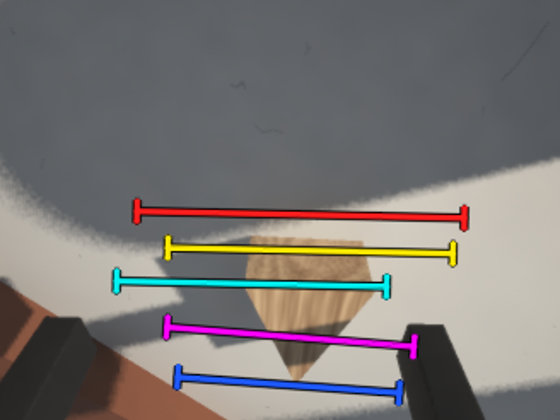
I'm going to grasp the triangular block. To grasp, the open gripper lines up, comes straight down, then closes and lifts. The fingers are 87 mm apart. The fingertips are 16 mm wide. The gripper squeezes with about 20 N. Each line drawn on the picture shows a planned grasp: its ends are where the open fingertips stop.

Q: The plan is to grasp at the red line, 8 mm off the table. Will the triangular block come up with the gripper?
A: No.
